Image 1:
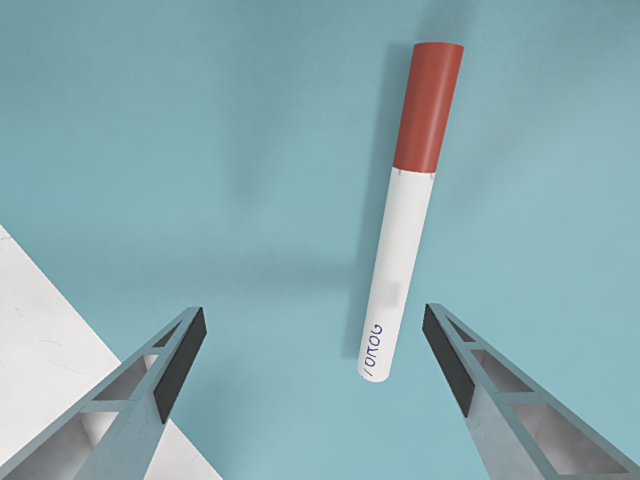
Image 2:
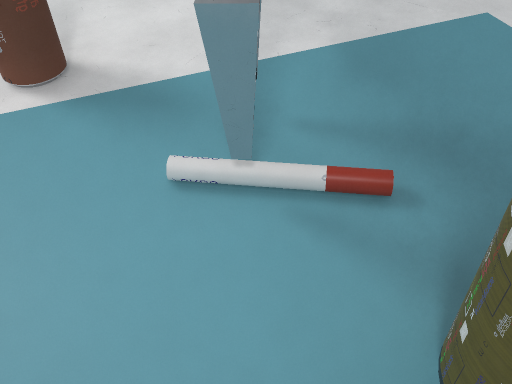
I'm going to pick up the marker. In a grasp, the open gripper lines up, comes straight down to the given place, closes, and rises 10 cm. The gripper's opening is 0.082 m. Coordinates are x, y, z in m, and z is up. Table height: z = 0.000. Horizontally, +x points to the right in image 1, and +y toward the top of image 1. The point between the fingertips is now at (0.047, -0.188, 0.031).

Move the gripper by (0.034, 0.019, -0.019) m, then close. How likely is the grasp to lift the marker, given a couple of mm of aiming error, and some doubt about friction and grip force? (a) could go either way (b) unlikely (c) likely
a

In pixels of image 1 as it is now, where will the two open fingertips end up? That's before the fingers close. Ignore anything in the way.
(296, 251) and (496, 249)

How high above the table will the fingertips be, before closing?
0.012 m

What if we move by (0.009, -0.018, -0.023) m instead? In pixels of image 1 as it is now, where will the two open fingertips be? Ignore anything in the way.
(245, 320) and (421, 318)

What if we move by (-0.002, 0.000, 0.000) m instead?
(200, 320) and (419, 316)
